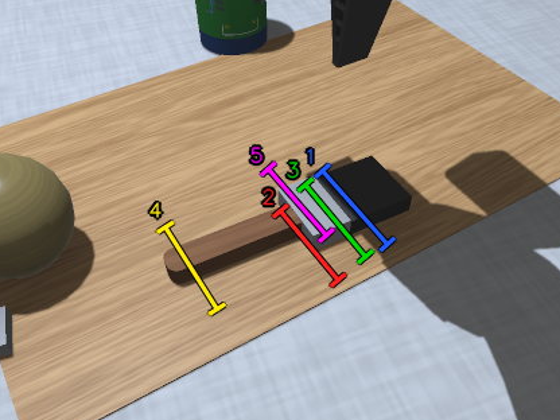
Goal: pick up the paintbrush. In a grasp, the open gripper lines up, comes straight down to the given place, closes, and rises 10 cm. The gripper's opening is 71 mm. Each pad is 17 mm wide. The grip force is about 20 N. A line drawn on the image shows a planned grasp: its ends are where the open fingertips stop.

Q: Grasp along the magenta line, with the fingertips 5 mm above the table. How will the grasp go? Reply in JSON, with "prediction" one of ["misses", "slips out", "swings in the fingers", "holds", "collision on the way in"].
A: {"prediction": "collision on the way in"}
